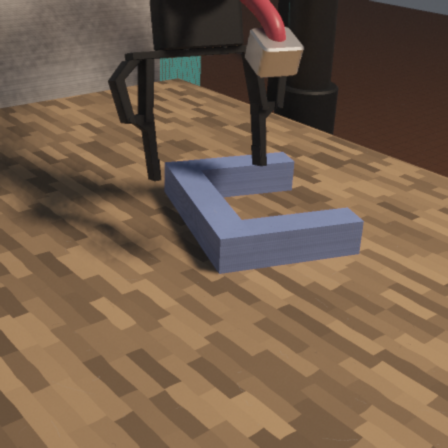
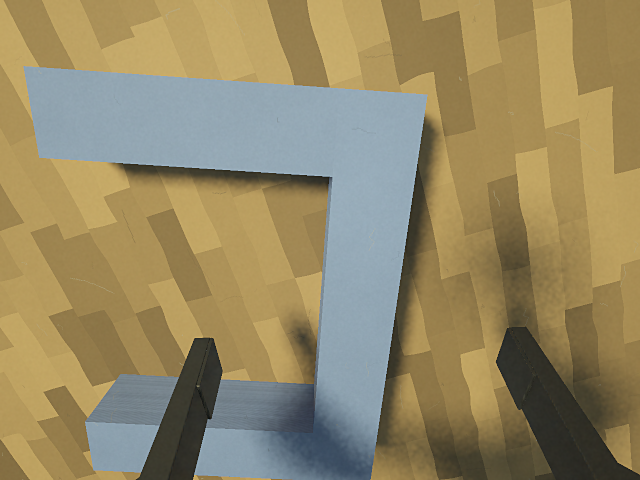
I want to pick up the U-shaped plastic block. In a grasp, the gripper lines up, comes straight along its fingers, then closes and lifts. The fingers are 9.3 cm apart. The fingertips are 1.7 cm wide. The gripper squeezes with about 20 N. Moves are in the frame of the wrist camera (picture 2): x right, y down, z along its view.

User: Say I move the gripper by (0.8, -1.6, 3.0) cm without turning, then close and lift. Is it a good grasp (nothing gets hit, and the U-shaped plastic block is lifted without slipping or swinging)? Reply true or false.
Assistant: true

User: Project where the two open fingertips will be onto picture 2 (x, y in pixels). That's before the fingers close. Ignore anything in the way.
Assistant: (256, 294) and (484, 286)

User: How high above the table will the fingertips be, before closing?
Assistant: 2.0 cm
